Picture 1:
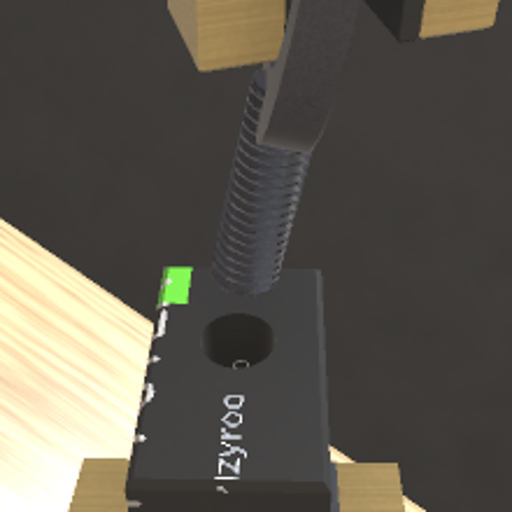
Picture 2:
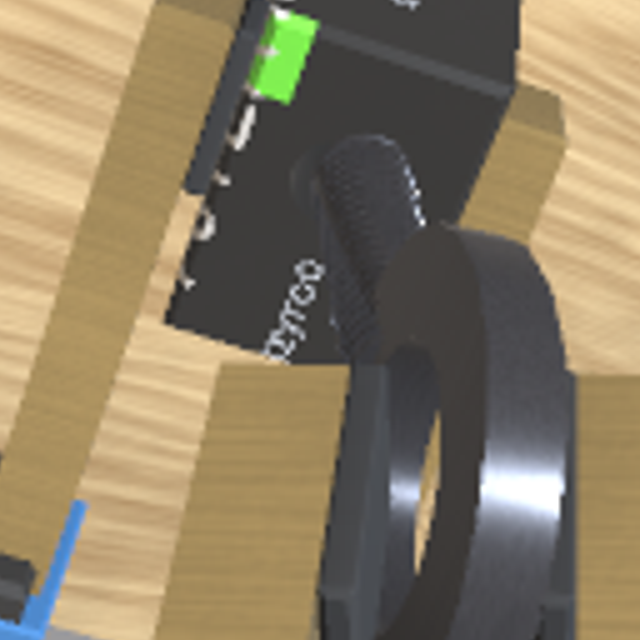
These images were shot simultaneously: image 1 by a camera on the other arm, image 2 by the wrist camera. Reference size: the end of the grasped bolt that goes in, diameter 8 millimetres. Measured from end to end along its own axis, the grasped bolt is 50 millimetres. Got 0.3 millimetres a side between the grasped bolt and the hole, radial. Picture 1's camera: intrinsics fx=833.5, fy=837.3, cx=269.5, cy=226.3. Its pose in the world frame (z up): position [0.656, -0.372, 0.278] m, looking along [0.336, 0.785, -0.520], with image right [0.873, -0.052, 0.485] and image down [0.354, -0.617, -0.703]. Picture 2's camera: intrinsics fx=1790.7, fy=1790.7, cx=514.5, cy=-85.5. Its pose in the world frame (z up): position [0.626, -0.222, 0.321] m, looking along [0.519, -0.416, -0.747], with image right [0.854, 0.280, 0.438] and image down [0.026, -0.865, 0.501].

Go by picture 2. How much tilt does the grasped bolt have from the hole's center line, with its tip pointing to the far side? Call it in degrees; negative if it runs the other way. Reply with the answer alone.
3
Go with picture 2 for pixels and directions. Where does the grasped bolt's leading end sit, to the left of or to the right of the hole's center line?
Right
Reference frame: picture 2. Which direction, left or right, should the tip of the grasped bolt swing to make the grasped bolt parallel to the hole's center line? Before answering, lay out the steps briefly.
Tip at [361, 175]
30 mm back along its center line: [416, 438]
If it were straight, that would be at [309, 446]
The difference has a component of 104.1 px right
At about 16.18 px/mm, that's 104.1 / 16.18 = 6.4 mm
Its rear end leans asin(6.4 / 30) = 12° that way, so its tip points left
Final answer: Right
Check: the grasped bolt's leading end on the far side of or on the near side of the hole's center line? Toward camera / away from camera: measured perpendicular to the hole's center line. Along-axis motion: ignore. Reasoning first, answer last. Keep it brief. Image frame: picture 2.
Picture 2: tip at [361, 175], hole at [343, 186]
Picture 1: tip at [243, 276], hole at [237, 339]
Let g be the gap along the axis, d the offset away from picture 2's camera, and s the offset to the right in picture 2
s ≈ 1.2 mm
In picture 2 it looks -1.1 mm out along the axis: 0.57 g + 0.82 d - 0.01 s = -1.1
In picture 1 it looks 7.2 mm out along the axis: 0.7 g - 0.72 d + 0.06 s = 7.2
Solving: g = 5.1 mm, d = -4.9 mm
Final answer: Near side
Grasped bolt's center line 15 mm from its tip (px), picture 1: [270, 164]
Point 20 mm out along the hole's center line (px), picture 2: [309, 346]
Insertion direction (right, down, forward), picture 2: [0.03, -0.43, 0.90]
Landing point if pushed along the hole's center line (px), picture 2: [368, 138]
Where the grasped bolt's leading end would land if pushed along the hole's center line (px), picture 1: [243, 309]
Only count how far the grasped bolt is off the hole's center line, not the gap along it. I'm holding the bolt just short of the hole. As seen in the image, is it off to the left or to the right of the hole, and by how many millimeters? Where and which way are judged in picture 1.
To the right, 0.8 mm
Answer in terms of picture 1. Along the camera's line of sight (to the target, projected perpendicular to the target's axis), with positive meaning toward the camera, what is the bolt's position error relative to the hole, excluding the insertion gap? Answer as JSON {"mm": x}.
{"mm": -5.0}
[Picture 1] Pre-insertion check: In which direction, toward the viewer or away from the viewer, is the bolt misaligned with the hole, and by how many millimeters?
Away from the viewer, 5.0 mm
